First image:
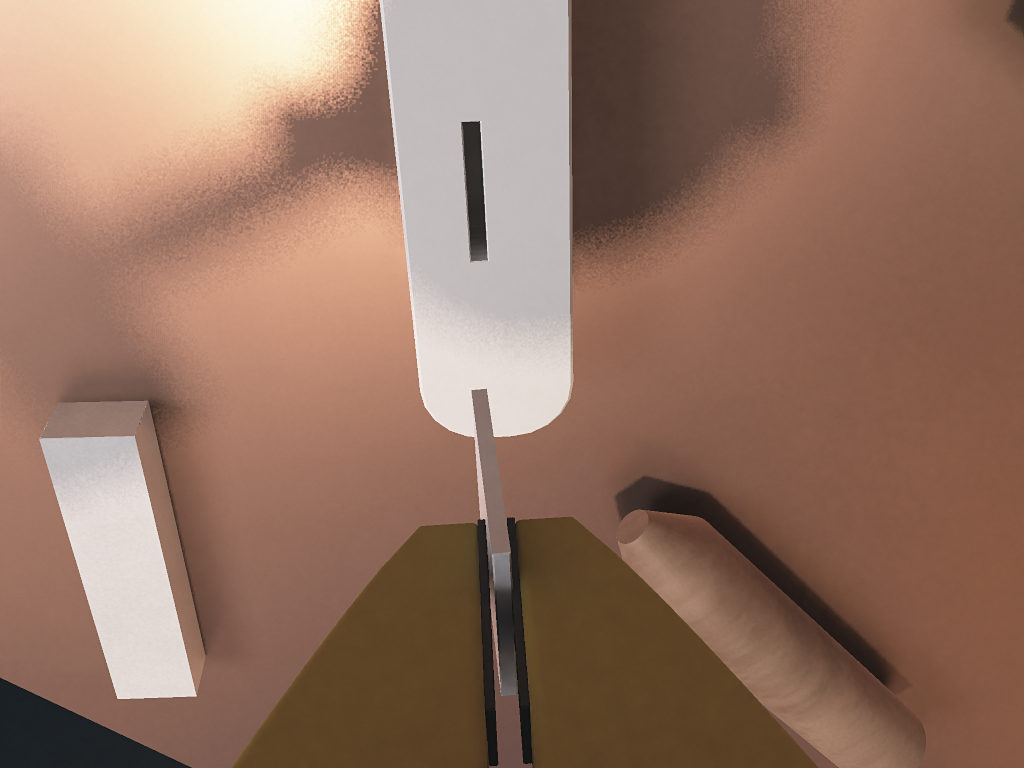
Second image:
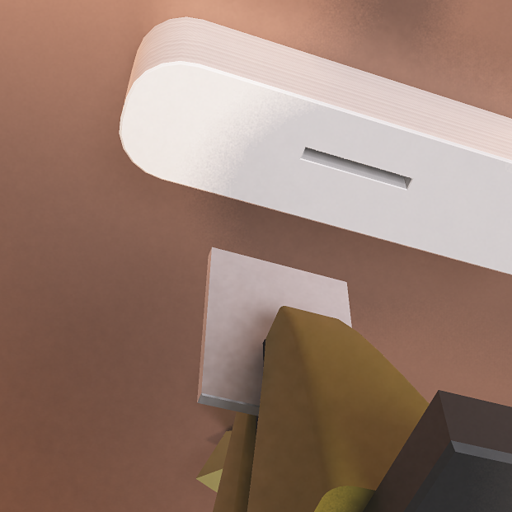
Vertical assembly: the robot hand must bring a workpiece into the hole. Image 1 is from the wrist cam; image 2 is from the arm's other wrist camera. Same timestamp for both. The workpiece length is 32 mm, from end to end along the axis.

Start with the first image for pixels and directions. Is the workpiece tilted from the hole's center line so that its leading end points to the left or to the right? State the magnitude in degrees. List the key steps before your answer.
Leading end at [483, 458]
30 mm back along its center line: [504, 616]
If it were straight, that would be at [491, 617]
The difference has a component of 13.0 px to the right
At about 8.47 px/mm, that's 13.0 / 8.47 = 1.5 mm
Its back end leans asin(1.5 / 30) = 3° that way, so its leading end points to the left
Answer: Left, 3°
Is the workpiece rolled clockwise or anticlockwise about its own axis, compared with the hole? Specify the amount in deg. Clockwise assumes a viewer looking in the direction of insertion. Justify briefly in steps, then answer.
Across its leading end, its midline runs from [476, 458] to [490, 457]
Matched to the hole, that would run from [476, 458] to [490, 457]
So it's rolled about 0°
Answer: 0°
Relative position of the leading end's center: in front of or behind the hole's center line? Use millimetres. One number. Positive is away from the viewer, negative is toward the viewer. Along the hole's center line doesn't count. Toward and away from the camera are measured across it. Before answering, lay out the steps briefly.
The first image: leading end at [483, 458], hole at [475, 194]
The second image: leading end at [278, 268], hole at [357, 169]
Let g be the gap along the axis, d the offset away from the first image's camera, and s the offset to the right in the first image
s ≈ -0.9 mm
In the first image it looks 36.5 mm out along the axis: 0.42 g + 0.91 d + 0.01 s = 36.5
In the second image it looks 13.8 mm out along the axis: 0.53 g - 0.45 d + 0.72 s = 13.8
Solving: g = 44.1 mm, d = 19.8 mm
Answer: 19.8
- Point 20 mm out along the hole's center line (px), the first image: [478, 252]
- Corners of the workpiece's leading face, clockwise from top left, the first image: [471, 389], [486, 387], [494, 521], [480, 522]
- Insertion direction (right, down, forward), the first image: [-0.05, -0.57, 0.82]
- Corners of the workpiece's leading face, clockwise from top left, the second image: [211, 246], [346, 281], [342, 289], [208, 255]
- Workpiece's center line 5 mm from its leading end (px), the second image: [278, 288]
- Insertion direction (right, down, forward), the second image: [-0.05, -0.57, 0.82]
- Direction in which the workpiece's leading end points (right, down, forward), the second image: [-0.03, -0.61, 0.79]
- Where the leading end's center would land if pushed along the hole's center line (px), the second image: [271, 139]
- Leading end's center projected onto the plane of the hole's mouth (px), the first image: [475, 299]
